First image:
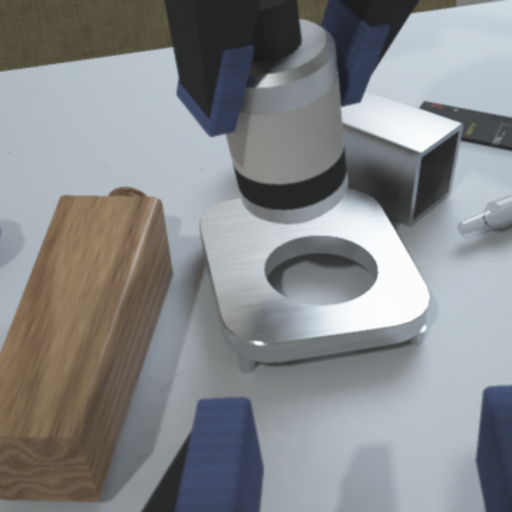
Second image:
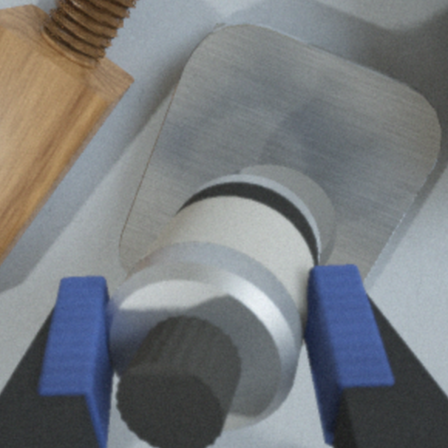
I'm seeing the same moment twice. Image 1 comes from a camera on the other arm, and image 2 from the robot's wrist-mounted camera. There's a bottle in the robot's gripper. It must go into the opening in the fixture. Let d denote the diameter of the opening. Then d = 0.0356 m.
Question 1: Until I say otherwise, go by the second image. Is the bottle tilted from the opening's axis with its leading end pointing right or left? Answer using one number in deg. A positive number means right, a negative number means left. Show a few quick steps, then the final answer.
Leading end at [246, 240]
50 mm back along its center line: [181, 380]
If it were straight, that would be at [240, 385]
The difference has a component of 59.9 px left
At about 7.04 px/mm, that's 59.9 / 7.04 = 8.5 mm
Its tail end leans asin(8.5 / 50) = 10° that way, so its leading end points right
Answer: +10

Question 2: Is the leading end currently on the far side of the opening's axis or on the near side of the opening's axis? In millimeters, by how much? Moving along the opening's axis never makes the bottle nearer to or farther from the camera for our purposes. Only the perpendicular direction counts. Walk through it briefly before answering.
The second image: leading end at [246, 240], opening at [264, 232]
The first image: leading end at [295, 193], opening at [321, 268]
Let g be the gap along the axis, d the offset away from the second image's camera, and s the offset to the right in the second image
s ≈ -4.1 mm
In the second image it looks 1.7 mm out along the axis: 0.39 g + 0.92 d + 0.03 s = 1.7
In the first image it looks 21.3 mm out along the axis: 0.79 g - 0.47 d + 0.38 s = 21.3
Solving: g = 24.0 mm, d = -8.2 mm
Answer: Near side, 8.2 mm

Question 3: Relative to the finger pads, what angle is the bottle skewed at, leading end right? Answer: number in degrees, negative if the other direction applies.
+15
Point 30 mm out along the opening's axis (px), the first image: [324, 182]
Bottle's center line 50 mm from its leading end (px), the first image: [266, 22]
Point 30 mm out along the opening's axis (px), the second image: [266, 288]
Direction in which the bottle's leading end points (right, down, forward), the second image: [0.32, -0.41, 0.85]
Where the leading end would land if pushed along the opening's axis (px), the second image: [248, 201]
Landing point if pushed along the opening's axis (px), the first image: [294, 260]

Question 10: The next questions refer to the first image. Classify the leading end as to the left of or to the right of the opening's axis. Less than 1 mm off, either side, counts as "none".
Left

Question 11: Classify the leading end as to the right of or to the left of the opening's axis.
Left

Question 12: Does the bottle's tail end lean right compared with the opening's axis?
No

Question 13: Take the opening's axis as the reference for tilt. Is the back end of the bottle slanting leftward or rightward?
It slants leftward.
